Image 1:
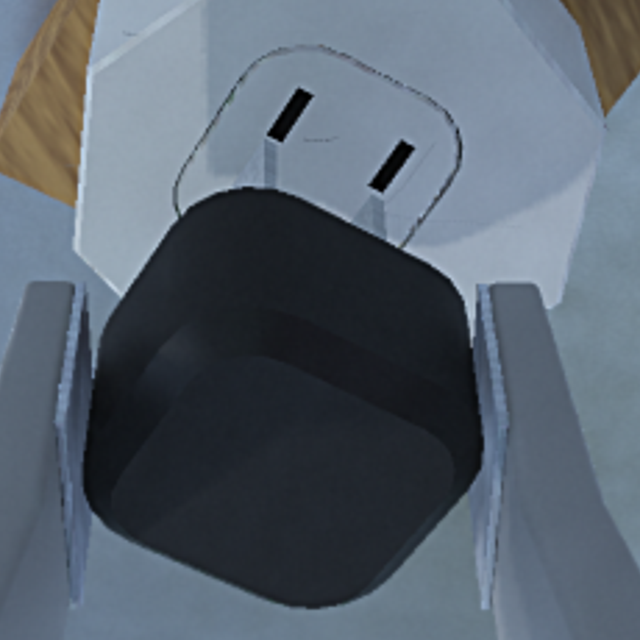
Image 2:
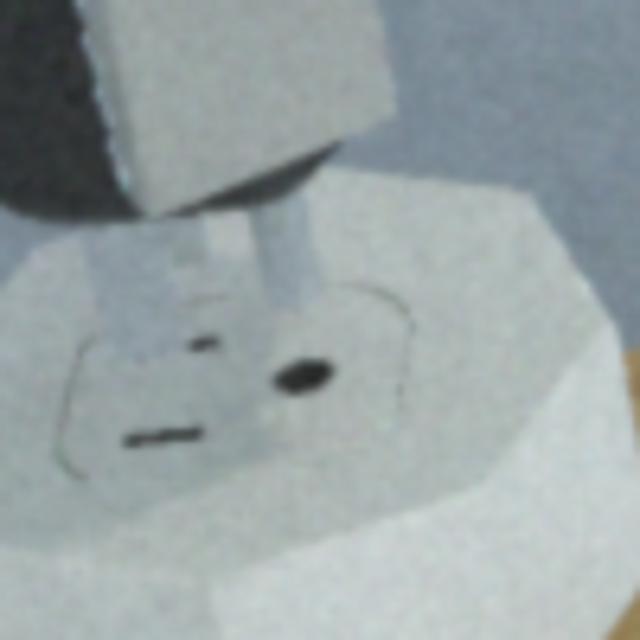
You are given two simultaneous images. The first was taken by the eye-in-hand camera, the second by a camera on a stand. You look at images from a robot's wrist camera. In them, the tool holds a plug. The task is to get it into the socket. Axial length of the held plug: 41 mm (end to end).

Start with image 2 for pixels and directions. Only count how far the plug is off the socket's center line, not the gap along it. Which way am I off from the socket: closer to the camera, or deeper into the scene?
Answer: Closer to the camera.
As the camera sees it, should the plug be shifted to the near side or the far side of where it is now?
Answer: the far side
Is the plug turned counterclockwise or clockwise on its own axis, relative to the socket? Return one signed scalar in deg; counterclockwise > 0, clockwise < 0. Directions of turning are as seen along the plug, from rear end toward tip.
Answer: -1
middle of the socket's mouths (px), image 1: (316, 176)
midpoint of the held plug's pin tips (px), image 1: (282, 226)
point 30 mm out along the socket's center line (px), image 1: (321, 345)
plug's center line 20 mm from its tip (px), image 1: (282, 343)
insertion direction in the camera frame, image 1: [0.00, -0.59, 0.81]
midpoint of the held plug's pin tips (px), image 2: (224, 304)
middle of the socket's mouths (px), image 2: (233, 384)
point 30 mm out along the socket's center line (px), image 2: (160, 74)
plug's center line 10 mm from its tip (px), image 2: (200, 200)
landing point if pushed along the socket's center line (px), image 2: (248, 406)
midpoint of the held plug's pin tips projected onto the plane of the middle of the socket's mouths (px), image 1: (282, 174)
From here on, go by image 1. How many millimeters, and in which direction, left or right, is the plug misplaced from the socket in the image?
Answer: 4 mm, left
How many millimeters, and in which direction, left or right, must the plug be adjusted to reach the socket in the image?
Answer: 4 mm, right
